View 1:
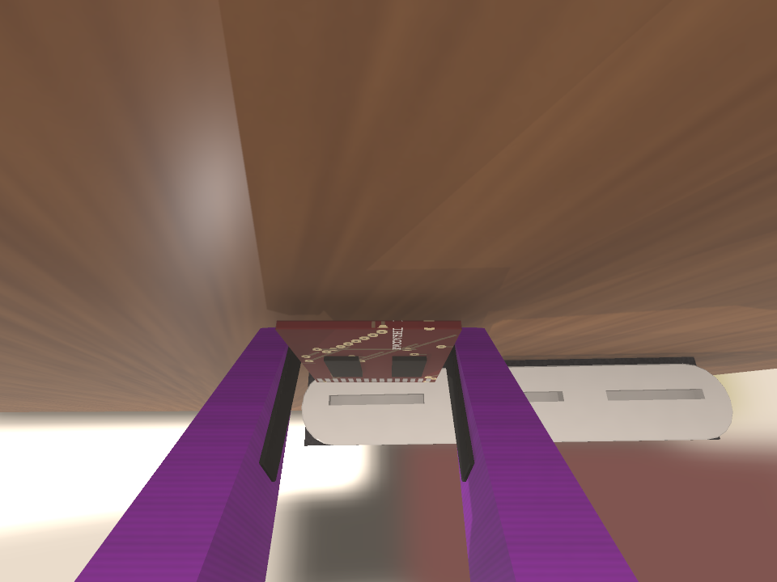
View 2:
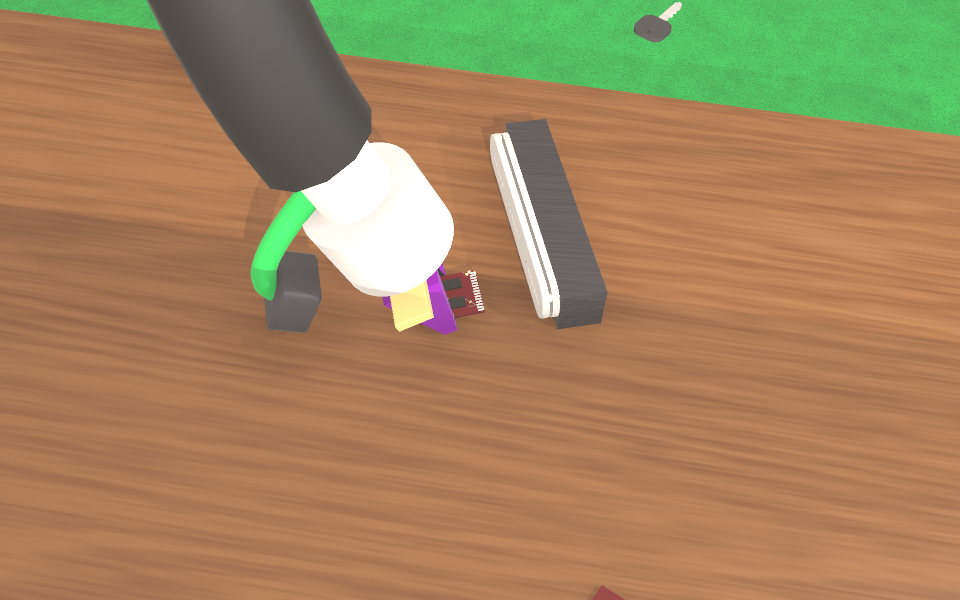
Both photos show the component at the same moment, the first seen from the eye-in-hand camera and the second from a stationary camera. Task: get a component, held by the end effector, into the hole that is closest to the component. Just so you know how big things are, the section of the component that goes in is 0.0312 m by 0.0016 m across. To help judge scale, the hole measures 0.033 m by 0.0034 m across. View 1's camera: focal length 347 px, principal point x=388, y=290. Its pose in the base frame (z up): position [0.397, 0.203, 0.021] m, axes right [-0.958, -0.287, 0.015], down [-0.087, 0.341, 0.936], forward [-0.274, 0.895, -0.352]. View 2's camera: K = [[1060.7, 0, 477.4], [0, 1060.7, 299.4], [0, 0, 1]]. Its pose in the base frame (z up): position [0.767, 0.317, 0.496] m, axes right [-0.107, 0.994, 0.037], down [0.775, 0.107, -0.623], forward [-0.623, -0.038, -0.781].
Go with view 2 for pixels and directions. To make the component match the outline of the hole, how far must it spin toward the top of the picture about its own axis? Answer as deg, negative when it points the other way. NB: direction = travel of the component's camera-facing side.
1
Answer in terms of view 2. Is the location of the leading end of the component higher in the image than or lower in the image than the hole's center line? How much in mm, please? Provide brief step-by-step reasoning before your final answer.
Leading end at x=480, y=290, hole at x=531, y=281
Gap along the axis ≈ 30.8 mm
Pushed straight in, it lands at x=530, y=283
Its miss has a component of 1.6 px toward the bottom of the picture
Scale that way ≈ 1.69 px/mm
Offset = 1.6 / 1.69 = 0.9 mm
Final answer: 0.9 mm lower
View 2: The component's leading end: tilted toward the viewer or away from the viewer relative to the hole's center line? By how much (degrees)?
6 deg toward
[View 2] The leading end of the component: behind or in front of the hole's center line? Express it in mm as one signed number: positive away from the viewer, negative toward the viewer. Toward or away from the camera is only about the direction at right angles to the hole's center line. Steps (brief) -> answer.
Leading end at x=480, y=290, hole at x=531, y=281
Gap along the axis ≈ 30.8 mm
Pushed straight in, it lands at x=530, y=283
Its miss has a component of 1.2 px away from the viewer
Scale that way ≈ 0.34 px/mm
Offset = 1.2 / 0.34 = 3.5 mm
Final answer: 3.5
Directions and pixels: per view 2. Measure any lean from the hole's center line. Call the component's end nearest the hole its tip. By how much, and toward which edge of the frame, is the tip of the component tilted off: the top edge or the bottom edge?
3° toward the top edge
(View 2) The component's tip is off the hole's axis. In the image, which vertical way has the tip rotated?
Up
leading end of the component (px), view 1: x=376, y=379
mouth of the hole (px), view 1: x=376, y=399
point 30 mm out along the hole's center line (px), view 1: x=370, y=392
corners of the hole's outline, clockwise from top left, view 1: x=329, y=395, x=423, y=393, x=424, y=403, x=328, y=405
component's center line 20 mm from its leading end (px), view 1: x=373, y=357
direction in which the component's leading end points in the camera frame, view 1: [0.00, 0.46, 0.89]
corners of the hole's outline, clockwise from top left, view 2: x=525, y=259, x=538, y=301, x=538, y=305, x=525, y=262
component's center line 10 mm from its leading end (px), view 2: x=463, y=293
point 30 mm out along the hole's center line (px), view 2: x=482, y=288
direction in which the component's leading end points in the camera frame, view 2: [0.98, -0.19, 0.05]
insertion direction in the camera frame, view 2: [0.98, -0.13, 0.15]
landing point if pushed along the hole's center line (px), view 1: x=380, y=389
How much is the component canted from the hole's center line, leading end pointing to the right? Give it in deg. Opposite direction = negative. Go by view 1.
-1
